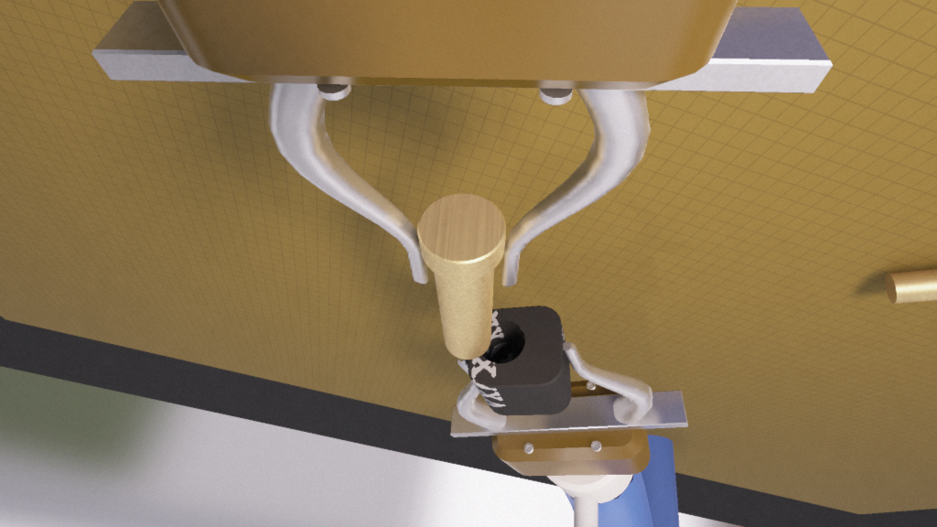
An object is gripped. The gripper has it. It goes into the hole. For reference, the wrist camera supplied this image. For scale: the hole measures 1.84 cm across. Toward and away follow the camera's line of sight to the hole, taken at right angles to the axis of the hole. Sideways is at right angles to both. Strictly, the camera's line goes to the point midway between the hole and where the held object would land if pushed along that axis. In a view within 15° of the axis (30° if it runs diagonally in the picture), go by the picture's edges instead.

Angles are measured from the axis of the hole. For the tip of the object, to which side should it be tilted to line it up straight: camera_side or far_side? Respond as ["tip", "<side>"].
["tip", "camera_side"]
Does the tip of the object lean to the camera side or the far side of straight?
It leans to the far side, by 8°.
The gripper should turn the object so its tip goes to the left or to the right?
So the tip goes to the right.
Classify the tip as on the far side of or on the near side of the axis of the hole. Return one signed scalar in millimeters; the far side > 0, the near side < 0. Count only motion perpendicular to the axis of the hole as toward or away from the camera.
6.2
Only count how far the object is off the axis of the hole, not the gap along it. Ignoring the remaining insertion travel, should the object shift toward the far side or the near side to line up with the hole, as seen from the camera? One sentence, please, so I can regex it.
It should shift toward the near side.
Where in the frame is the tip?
[467, 337]
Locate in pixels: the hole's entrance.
[501, 341]
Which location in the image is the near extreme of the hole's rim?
[512, 360]
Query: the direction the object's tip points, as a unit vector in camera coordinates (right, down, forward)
[0.02, 0.55, 0.84]
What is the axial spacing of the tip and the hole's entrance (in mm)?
4.2 mm
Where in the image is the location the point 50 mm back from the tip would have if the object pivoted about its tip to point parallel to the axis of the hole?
[425, 265]
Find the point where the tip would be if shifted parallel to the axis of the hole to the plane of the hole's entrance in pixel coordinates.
[470, 342]
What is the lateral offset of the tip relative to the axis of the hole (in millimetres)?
12.6 mm
